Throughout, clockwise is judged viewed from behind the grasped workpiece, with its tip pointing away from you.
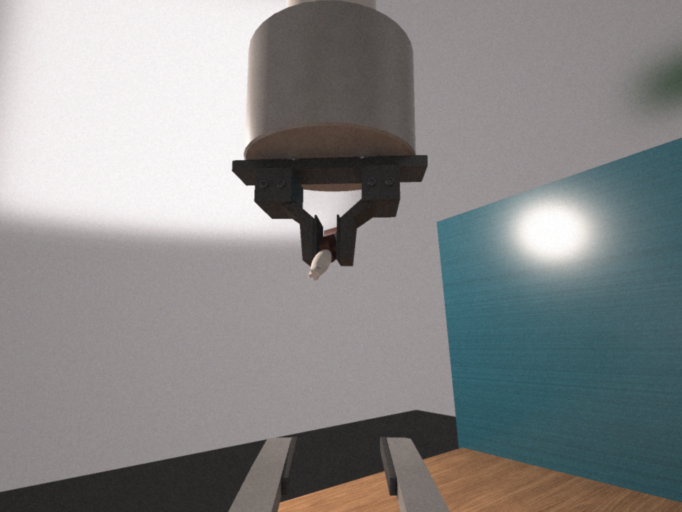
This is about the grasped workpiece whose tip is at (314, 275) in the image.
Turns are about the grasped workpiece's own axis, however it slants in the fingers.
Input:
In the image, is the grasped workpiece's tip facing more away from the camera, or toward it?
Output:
Toward
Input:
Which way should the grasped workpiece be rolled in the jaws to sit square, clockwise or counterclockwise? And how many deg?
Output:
16° counterclockwise
